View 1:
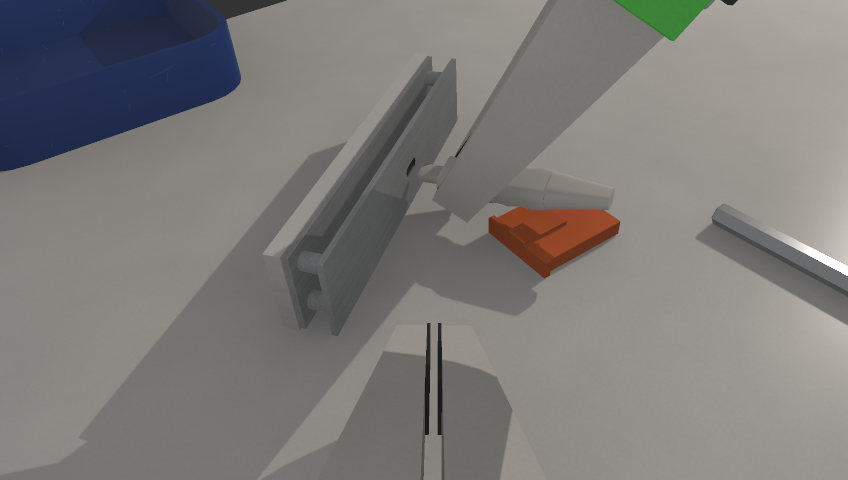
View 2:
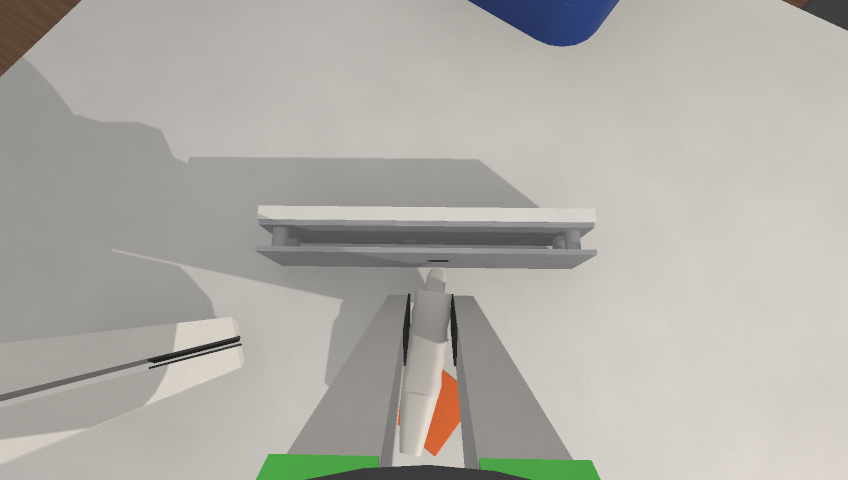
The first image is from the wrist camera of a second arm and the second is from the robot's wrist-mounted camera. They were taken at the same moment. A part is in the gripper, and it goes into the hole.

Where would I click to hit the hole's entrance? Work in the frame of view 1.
[411, 167]
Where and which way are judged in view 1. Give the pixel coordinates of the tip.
[419, 172]
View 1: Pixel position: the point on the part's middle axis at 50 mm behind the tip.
[582, 194]
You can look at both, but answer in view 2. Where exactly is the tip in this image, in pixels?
[437, 269]
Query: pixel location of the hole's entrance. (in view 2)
[438, 260]
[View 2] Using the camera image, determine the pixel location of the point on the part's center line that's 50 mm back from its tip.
[414, 425]
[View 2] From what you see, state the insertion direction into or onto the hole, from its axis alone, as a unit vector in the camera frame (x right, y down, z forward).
[0.01, -0.97, 0.25]
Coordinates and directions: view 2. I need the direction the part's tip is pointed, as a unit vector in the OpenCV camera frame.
[0.15, -0.92, 0.36]
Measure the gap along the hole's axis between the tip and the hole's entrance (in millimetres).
2.8 mm
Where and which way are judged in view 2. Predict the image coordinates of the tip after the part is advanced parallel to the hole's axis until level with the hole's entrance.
[437, 261]
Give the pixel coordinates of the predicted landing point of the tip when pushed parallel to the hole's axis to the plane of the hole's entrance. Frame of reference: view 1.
[411, 170]
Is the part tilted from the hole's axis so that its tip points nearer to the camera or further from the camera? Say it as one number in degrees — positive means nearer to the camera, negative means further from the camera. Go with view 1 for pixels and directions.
-10
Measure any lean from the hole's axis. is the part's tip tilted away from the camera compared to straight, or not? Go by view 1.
yes
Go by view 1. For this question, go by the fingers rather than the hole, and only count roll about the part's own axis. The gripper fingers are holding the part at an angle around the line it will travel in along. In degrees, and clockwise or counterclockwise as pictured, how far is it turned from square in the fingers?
9 degrees, counterclockwise
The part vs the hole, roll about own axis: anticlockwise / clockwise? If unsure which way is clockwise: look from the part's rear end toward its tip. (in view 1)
anticlockwise
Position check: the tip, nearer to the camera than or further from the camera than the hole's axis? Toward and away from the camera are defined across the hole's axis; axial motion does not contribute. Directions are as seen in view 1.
further
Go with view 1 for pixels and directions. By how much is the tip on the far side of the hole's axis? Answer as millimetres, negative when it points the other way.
0.8
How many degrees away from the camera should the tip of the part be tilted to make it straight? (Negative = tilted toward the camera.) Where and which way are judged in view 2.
-7°
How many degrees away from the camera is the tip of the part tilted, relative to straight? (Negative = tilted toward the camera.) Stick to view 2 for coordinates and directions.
7°
